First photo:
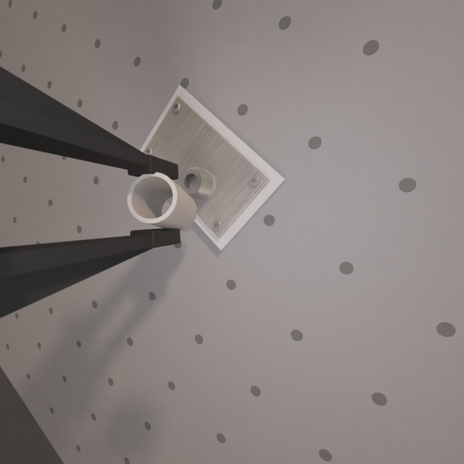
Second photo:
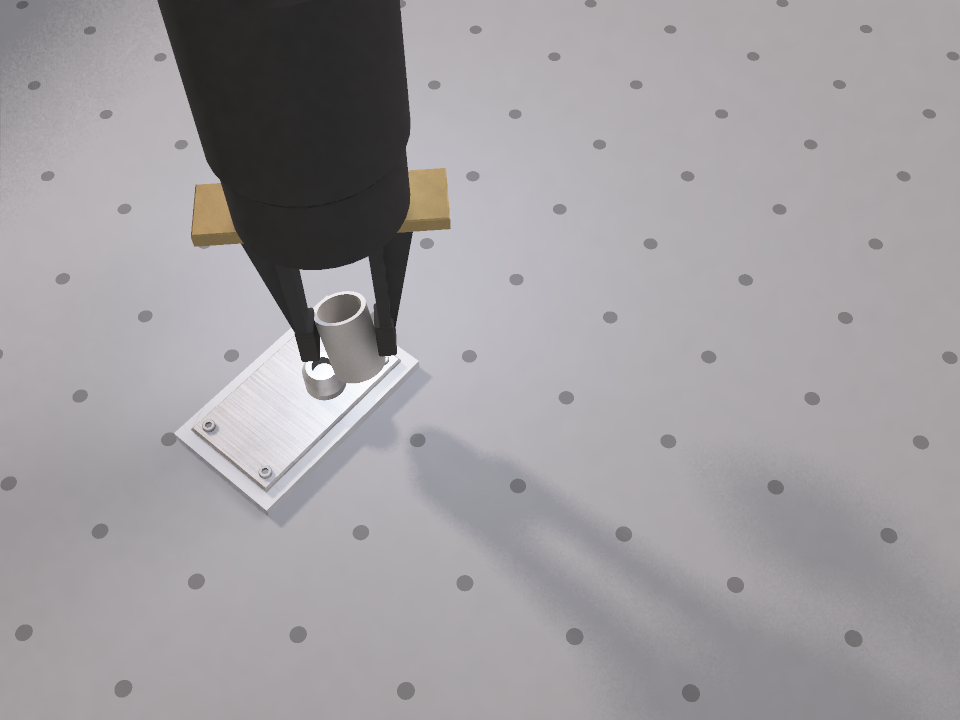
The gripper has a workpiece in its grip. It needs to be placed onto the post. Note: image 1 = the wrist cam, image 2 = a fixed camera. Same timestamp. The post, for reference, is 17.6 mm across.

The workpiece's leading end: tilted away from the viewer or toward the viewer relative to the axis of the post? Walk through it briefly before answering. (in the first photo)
Leading end at (177, 211)
30 mm back along its center line: (152, 197)
If it were straight, that would be at (133, 210)
The difference has a component of 14.6 px toward the viewer
At about 1.81 px/mm, that's 14.6 / 1.81 = 8.1 mm
Its rear end leans asin(8.1 / 30) = 16° that way, so its leading end points away from the viewer
So: Away
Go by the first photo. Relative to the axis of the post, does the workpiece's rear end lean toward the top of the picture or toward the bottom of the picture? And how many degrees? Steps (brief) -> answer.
Leading end at (177, 211)
30 mm back along its center line: (152, 197)
If it were straight, that would be at (133, 210)
The difference has a component of 14.9 px toward the top of the picture
At about 2.38 px/mm, that's 14.9 / 2.38 = 6.3 mm
Its rear end leans asin(6.3 / 30) = 12° that way, so its leading end points toward the bottom of the picture
So: 12° up
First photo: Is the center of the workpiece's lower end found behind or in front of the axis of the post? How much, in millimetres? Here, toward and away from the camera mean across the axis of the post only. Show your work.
The first photo: leading end at (177, 211), post at (190, 181)
The second photo: leading end at (359, 366), post at (321, 365)
Let g be the gap along the axis, d the offset away from the first photo's camera, and s the offset downward in the first photo
s ≈ 17.0 mm
In the first photo it looks 3.8 mm out along the axis: 0.57 g + 0.81 d - 0.09 s = 3.8
In the second photo it looks -3.8 mm out along the axis: 0.55 g - 0.78 d - 0.29 s = -3.8
Solving: g = 5.7 mm, d = 2.6 mm
So: 2.6 mm behind
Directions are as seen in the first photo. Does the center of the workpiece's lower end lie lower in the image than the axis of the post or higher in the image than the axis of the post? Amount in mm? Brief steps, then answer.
Leading end at (177, 211), post at (190, 181)
Gap along the axis ≈ 5.8 mm
Pushed straight on, it lands at (183, 211)
Its miss has a component of 30.6 px toward the bottom of the picture
Scale that way ≈ 1.8 px/mm
Offset = 30.6 / 1.8 = 17.0 mm
So: 17.0 mm lower
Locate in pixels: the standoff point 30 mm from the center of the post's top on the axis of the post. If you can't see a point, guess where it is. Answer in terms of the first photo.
(151, 172)
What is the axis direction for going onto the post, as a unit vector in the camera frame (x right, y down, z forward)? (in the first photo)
[0.41, -0.06, 0.91]
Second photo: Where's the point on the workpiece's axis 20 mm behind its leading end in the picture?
(346, 329)
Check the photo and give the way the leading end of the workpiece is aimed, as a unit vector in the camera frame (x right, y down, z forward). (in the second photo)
[0.20, 0.74, 0.64]
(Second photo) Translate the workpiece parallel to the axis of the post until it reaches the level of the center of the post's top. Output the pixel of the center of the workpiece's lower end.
(361, 373)
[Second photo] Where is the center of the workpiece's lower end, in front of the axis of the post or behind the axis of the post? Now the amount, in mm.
7.8 mm in front
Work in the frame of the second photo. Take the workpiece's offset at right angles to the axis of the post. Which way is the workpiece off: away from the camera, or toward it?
toward
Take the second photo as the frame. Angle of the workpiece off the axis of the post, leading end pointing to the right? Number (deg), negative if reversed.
6
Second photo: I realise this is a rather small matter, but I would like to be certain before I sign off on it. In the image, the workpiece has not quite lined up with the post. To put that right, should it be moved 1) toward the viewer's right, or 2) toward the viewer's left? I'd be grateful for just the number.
2
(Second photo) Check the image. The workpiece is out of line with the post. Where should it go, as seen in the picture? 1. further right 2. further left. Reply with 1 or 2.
2
